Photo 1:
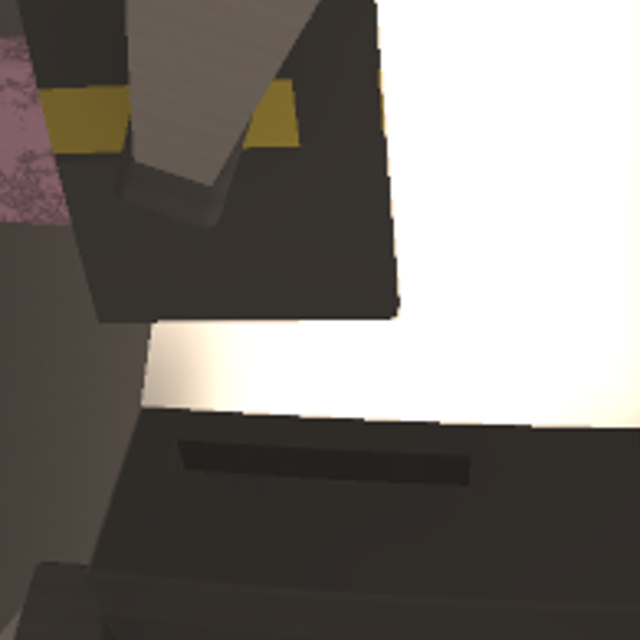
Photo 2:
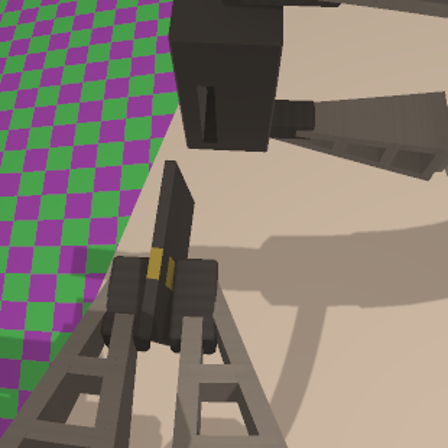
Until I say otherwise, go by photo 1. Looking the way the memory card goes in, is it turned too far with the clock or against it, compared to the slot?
Against it
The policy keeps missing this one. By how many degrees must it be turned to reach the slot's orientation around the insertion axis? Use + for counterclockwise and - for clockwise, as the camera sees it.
-5°
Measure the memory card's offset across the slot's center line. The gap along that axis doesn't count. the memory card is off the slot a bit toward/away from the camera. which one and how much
away, 6.0 mm
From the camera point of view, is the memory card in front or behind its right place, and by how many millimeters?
Behind, 6.0 mm
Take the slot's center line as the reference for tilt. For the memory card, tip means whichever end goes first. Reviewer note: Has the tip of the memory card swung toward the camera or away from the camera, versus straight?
The tip has swung 3° toward the camera.
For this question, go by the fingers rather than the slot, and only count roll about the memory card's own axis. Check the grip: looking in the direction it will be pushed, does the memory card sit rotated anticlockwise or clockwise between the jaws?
It sits rotated anticlockwise between the jaws.
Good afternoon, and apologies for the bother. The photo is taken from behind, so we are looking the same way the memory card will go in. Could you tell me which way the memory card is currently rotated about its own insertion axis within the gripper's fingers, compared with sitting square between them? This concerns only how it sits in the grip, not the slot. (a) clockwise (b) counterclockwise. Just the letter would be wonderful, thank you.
b
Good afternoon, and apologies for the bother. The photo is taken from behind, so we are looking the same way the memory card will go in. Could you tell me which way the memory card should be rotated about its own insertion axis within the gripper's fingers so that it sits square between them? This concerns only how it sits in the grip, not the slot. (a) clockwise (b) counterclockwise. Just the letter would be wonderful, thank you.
a
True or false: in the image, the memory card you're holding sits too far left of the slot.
True
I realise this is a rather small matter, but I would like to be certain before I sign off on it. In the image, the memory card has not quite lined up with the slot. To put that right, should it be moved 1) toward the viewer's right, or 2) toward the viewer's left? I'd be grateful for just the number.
1
